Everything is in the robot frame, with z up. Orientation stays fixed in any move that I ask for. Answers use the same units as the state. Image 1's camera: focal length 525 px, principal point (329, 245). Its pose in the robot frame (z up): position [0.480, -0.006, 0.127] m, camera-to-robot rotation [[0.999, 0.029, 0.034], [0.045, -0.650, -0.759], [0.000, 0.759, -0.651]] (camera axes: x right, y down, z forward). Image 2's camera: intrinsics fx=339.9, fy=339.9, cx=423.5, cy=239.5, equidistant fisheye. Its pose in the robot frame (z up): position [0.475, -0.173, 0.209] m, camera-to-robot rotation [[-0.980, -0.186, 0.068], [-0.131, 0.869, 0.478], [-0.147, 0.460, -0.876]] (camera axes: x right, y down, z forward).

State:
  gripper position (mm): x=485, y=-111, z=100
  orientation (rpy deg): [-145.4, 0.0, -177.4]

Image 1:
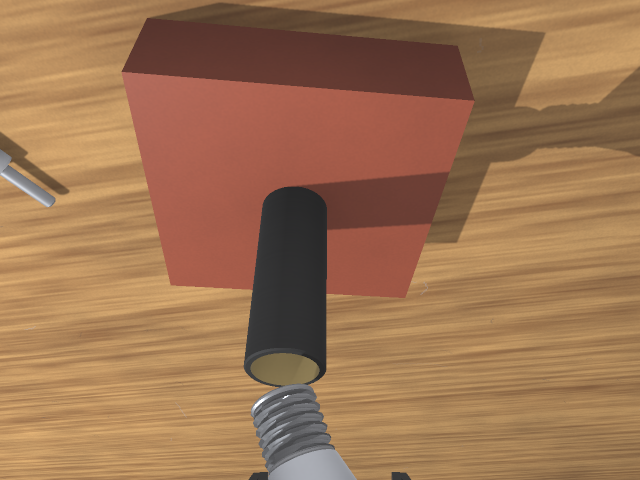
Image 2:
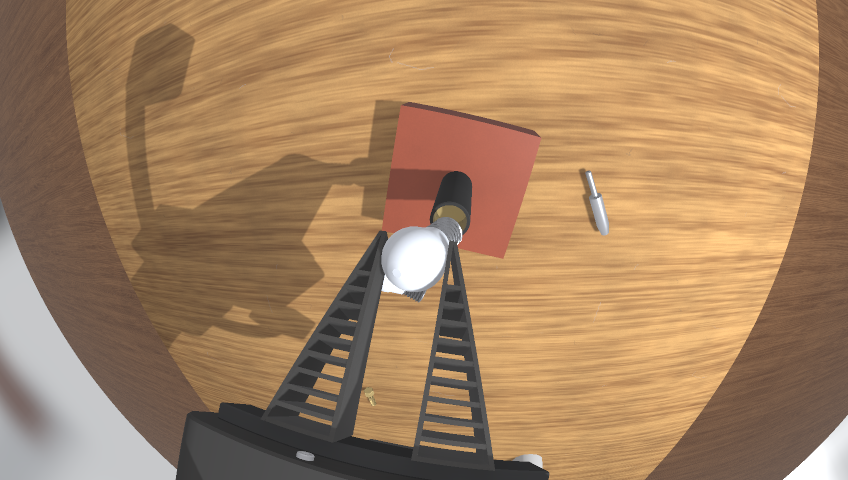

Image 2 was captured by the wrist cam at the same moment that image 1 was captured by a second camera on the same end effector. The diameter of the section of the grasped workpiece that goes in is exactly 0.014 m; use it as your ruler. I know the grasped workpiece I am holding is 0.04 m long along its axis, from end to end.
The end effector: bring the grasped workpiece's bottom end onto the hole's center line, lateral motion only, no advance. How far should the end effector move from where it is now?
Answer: x=0, y=-2, z=0
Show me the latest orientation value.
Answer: [-145.4, 0.0, -177.4]
